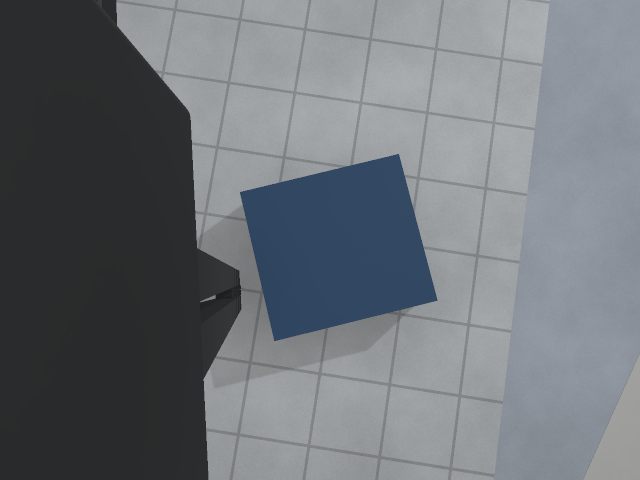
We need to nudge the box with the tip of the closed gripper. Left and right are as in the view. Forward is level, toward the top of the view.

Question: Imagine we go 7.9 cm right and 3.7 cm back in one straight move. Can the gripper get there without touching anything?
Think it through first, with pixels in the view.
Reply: Path of the gripper's tip: (233, 290) to (394, 367)
Height above the table: 1.0 cm to 1.0 cm
After 1.3 cm, a finger hits the box at (261, 282).
Answer: No.
